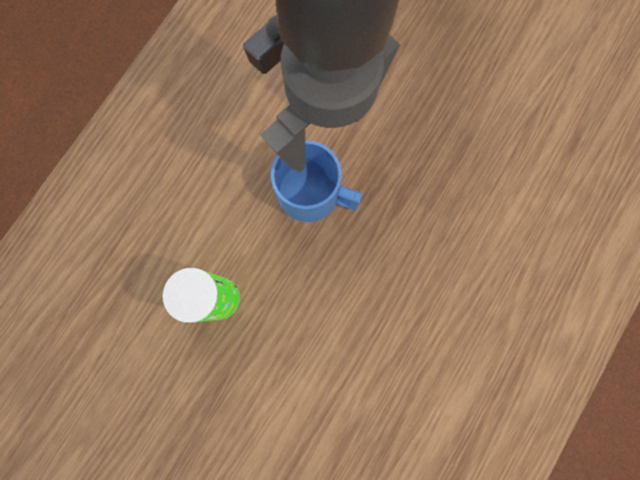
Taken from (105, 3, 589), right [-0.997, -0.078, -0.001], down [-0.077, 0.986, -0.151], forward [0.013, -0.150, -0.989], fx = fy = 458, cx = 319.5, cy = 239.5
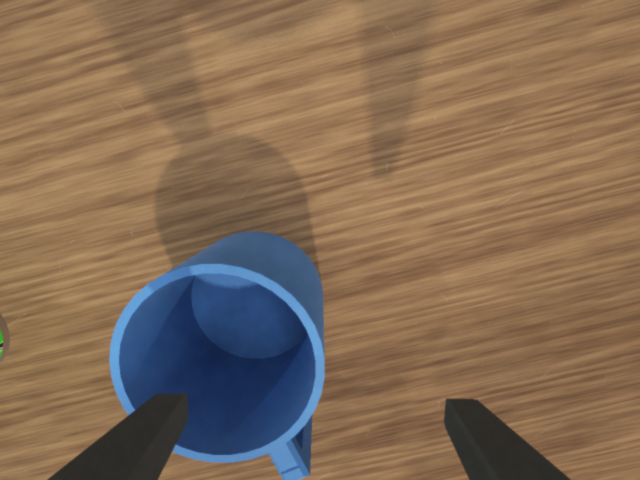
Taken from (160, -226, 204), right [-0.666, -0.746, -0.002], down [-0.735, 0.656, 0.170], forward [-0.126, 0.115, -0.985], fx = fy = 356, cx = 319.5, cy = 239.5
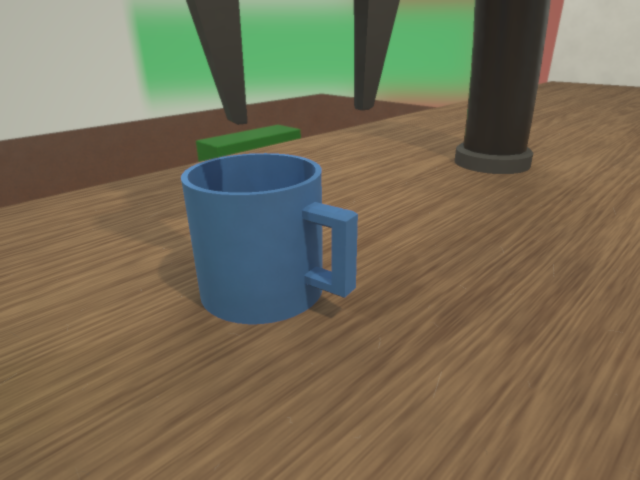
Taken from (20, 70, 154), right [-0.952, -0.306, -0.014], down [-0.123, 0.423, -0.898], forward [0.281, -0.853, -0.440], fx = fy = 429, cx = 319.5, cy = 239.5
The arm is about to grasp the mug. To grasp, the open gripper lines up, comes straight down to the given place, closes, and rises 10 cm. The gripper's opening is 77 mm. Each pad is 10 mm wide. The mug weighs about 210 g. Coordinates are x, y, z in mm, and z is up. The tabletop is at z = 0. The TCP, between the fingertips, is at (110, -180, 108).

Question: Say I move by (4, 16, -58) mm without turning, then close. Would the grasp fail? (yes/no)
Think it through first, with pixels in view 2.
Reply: Open fingertips: (204, 341) and (369, 344)
Their height above the table: 49 mm
Way in: clear.
The fingers overlap it by 31 mm from their tips.
Width at the pads: 4 mm
Once gripped, the pads press on it head-on.
Weight: about 210 g
Center of mass: (249, 329), 36 mm horizontally from the middle of where it's gripped
The pads can hold that.
Answer: no
